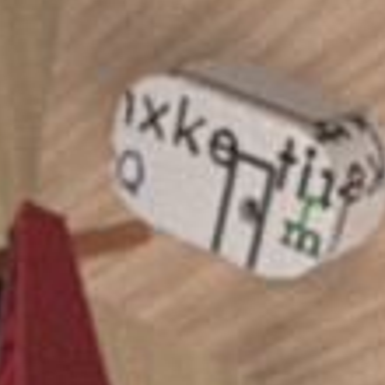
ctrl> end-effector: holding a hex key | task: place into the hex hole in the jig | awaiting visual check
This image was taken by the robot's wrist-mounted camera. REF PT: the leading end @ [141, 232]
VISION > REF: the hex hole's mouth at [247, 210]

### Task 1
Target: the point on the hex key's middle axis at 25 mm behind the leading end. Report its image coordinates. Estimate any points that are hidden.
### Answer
[7, 262]
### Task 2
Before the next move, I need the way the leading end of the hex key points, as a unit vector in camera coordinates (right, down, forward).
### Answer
[0.63, -0.16, 0.76]
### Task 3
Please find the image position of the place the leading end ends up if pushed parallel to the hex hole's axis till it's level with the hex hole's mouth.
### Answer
[253, 186]
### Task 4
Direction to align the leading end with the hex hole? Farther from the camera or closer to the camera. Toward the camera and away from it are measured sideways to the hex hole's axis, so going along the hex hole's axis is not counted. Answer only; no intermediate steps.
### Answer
Farther
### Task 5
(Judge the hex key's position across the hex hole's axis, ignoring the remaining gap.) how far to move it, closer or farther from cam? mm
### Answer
farther, 2 mm
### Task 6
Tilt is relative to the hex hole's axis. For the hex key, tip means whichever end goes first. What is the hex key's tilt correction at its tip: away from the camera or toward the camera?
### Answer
The tip needs 6° toward the camera.
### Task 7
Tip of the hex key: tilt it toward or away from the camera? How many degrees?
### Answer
Toward, 6°
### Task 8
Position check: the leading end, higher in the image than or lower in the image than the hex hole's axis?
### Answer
Higher
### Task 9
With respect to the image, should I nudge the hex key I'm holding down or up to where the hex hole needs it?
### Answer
down
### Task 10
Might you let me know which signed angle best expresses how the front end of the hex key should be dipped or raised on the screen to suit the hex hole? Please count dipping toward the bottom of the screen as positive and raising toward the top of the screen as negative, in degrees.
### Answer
-5°
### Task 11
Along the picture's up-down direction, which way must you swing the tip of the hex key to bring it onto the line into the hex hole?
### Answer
Upward
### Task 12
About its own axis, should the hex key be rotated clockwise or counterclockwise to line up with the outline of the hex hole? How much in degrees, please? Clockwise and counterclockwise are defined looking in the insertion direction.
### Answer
Unclear from this view: somewhere between 16° clockwise and 23° counterclockwise. I'd look again from closer, or from another side.
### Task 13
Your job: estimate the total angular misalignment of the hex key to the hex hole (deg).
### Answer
8°
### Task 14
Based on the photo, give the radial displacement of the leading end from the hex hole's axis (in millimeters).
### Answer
4 mm
